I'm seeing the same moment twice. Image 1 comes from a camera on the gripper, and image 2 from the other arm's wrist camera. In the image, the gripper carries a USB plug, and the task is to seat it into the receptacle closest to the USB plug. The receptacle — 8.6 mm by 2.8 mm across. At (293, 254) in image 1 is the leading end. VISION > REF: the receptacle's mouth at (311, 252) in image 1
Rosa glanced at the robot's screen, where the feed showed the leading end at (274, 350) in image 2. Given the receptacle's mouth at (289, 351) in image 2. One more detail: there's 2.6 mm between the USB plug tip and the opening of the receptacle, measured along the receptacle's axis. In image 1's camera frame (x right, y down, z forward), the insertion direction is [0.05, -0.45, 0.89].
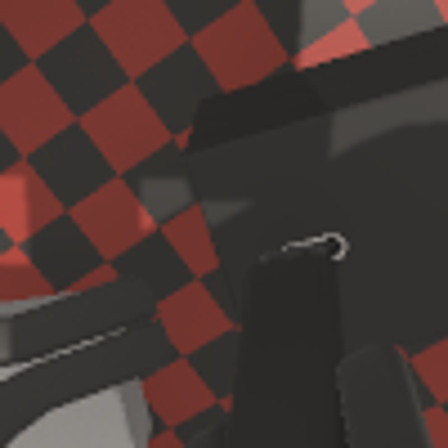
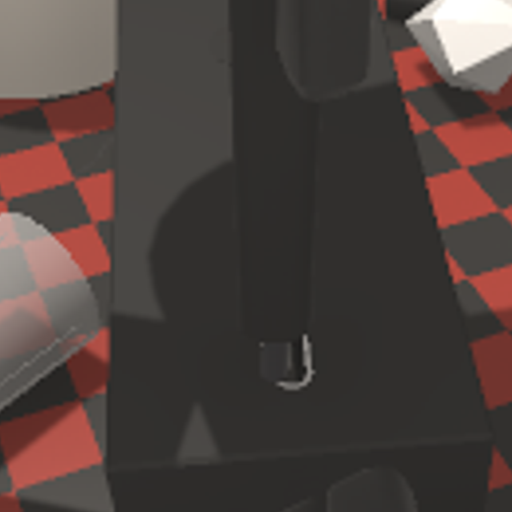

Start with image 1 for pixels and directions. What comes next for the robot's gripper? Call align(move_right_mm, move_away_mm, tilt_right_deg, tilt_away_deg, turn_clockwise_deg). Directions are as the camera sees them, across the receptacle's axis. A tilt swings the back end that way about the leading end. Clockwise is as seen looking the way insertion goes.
align(2.5, 1.0, 1, -3, -4)
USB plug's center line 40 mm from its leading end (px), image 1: (290, 436)
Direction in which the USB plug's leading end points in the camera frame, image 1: [0.07, -0.49, 0.87]
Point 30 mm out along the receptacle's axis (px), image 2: (277, 81)
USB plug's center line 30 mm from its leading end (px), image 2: (276, 75)
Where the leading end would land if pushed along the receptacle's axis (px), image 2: (275, 369)
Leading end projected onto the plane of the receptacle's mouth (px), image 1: (292, 246)
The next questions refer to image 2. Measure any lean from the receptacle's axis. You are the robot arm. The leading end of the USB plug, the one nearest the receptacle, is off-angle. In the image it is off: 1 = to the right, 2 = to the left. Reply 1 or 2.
2
